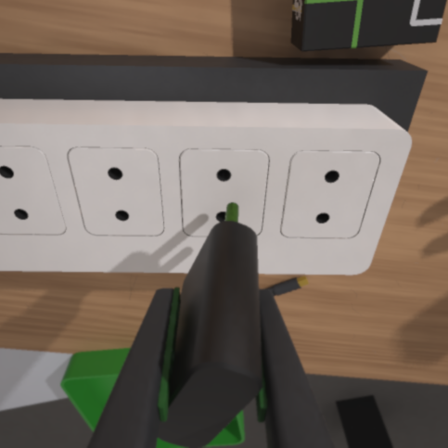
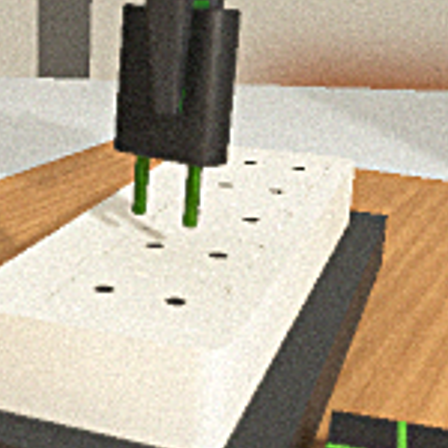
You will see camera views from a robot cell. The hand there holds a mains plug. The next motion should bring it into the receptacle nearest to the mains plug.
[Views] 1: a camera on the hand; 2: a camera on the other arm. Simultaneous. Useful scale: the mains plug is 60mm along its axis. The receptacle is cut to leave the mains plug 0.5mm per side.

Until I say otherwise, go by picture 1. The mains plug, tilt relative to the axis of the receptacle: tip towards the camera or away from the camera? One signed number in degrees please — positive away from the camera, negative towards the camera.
0
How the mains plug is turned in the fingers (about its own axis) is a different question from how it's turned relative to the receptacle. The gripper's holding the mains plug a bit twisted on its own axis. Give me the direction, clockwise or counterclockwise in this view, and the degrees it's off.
Clockwise, 22°
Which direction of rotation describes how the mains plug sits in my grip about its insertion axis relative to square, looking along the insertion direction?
Clockwise
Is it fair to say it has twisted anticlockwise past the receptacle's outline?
No
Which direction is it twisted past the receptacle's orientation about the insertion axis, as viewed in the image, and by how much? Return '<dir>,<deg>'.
clockwise,22
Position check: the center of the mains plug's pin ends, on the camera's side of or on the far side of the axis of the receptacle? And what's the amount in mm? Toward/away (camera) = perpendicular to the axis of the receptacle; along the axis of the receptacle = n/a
far side, 7 mm
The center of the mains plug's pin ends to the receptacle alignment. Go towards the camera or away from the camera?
towards
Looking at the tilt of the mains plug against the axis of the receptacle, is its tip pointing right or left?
right
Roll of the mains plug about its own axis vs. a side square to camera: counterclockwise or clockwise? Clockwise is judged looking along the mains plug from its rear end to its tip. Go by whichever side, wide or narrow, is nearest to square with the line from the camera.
clockwise
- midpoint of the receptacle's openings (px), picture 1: [223, 196]
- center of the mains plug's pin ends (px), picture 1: [222, 225]
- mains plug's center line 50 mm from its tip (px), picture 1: [206, 363]
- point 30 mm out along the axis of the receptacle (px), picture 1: [224, 254]
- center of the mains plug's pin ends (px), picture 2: [163, 220]
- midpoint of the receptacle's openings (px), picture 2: [186, 250]
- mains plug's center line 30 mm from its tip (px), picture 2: [171, 116]
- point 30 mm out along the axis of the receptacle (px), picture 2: [192, 148]
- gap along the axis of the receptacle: 8 mm
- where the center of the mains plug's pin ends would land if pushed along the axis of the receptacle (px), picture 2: [162, 246]
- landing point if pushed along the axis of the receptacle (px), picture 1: [222, 212]
